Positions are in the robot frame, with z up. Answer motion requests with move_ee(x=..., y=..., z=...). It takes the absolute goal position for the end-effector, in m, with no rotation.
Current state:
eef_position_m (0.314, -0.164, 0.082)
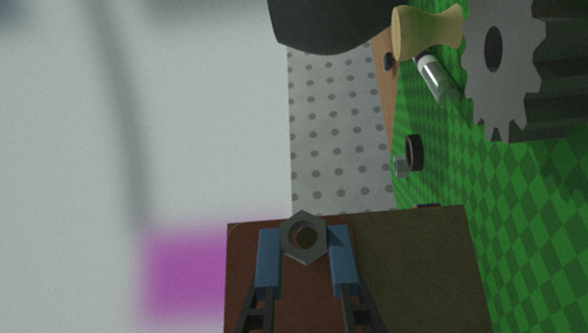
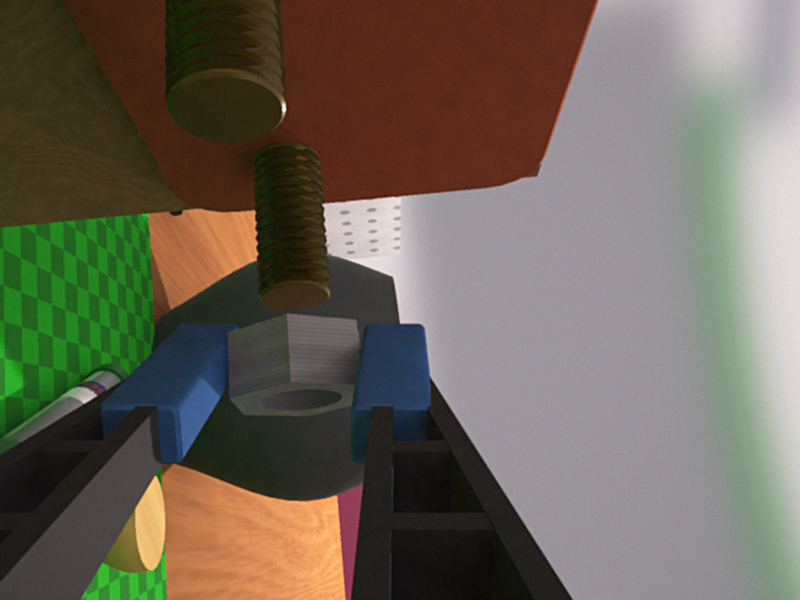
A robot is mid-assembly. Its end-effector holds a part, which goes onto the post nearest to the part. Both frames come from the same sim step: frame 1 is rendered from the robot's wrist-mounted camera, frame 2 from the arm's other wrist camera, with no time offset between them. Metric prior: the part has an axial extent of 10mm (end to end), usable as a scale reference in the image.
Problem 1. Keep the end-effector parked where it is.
move_ee(x=0.314, y=-0.164, z=0.082)
